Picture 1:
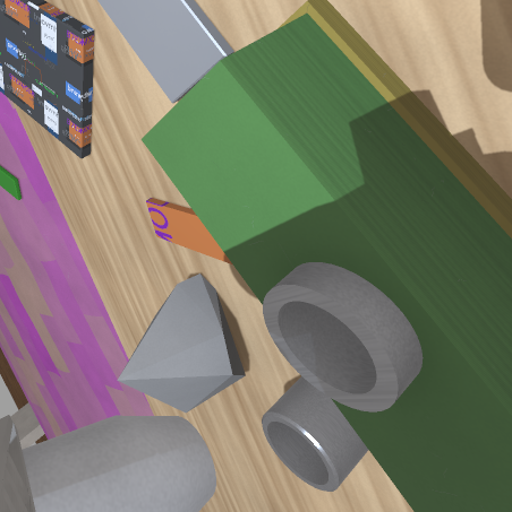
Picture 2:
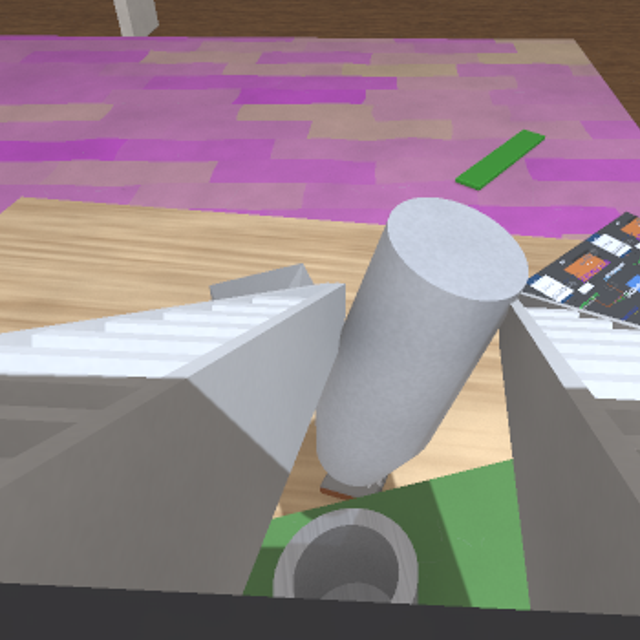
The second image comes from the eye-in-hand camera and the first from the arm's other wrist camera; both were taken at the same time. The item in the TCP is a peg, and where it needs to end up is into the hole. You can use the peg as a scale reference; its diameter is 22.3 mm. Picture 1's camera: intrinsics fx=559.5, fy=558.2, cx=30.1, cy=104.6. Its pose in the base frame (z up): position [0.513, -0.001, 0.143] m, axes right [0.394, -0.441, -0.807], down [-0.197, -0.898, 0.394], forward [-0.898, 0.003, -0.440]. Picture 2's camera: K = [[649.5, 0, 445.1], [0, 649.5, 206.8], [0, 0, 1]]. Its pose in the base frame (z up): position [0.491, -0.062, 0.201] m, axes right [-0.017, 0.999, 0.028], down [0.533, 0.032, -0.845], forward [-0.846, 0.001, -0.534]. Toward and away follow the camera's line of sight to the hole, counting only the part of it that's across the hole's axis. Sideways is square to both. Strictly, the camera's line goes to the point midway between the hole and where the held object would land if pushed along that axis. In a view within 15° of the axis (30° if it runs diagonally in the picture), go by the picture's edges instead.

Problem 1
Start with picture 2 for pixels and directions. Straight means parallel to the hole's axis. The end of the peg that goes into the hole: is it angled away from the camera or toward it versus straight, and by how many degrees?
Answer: Away from the camera, 6°

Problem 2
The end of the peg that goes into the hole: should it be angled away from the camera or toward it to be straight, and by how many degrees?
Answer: Toward the camera, 6°

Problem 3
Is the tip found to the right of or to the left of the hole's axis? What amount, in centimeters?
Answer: right, 0.38 cm

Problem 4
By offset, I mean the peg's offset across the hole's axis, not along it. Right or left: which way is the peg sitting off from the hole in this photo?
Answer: right

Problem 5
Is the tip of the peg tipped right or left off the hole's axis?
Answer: left

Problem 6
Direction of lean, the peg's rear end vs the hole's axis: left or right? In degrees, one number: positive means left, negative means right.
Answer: -19

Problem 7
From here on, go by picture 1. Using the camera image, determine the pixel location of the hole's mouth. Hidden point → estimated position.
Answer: (323, 346)

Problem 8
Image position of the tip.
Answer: (188, 456)

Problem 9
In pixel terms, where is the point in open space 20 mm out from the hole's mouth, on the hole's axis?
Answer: (270, 400)

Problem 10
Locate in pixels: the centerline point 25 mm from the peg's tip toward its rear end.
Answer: (81, 503)

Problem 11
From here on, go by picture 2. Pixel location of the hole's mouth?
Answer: (346, 574)

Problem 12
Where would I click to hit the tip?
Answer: (354, 449)

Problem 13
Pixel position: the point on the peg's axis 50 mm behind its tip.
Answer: (453, 257)

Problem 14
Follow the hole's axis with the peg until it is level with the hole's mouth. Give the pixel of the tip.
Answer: (363, 574)

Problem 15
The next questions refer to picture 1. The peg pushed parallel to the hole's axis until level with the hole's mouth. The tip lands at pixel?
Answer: (316, 331)

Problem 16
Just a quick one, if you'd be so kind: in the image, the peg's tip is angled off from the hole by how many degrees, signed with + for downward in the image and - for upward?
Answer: +15°
